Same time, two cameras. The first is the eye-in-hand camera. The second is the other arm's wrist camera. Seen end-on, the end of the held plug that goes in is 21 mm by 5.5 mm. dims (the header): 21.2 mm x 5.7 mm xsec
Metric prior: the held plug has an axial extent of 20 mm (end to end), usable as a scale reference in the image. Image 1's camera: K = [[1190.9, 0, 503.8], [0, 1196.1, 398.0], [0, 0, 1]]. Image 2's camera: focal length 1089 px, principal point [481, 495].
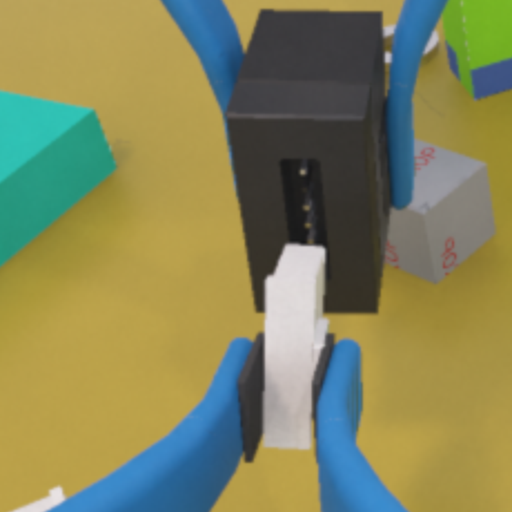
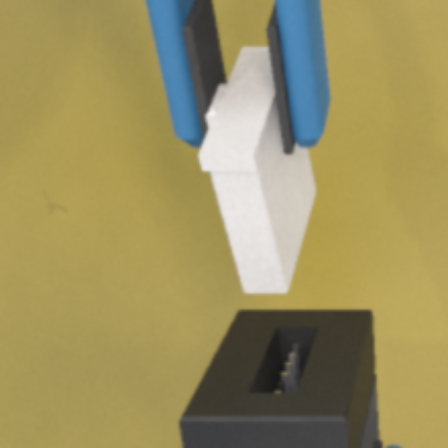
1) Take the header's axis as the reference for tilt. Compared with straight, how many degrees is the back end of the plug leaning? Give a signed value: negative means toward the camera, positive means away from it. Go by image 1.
-20°

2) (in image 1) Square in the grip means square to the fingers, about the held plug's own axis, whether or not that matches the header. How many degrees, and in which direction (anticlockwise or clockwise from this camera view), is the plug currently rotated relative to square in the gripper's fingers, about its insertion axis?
4°, clockwise

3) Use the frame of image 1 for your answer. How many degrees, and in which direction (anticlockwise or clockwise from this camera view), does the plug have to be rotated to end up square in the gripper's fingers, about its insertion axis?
4°, anticlockwise

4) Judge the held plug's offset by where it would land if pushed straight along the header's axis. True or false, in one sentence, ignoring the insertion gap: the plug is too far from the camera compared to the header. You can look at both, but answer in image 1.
True, it is too far from the camera.

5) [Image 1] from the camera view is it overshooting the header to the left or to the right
to the right

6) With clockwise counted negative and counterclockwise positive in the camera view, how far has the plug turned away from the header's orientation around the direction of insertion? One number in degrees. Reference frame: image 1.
-5°
